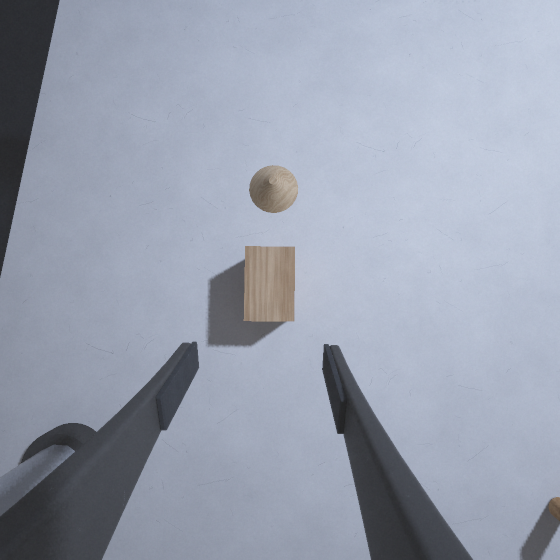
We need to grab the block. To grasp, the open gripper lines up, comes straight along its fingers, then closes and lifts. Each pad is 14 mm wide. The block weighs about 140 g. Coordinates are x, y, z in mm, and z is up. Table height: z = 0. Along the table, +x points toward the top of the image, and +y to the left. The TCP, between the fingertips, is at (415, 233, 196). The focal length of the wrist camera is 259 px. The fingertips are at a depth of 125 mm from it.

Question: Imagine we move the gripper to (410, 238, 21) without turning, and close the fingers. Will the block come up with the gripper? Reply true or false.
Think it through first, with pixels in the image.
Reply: Open fingertips: (242, 326) and (294, 327)
Their height above the table: 21 mm
Way in: clear.
Between the pads: nothing. They close 3 mm to the side of it.
Answer: false

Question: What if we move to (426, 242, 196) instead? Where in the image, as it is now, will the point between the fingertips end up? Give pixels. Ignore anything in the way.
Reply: (243, 332)

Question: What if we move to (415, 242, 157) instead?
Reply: (252, 342)

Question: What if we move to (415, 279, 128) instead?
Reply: (206, 335)

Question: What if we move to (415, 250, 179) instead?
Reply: (233, 348)

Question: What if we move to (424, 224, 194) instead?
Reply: (279, 335)

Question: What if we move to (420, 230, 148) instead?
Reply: (271, 332)

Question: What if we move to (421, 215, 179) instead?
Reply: (296, 337)

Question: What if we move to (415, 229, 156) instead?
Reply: (272, 341)
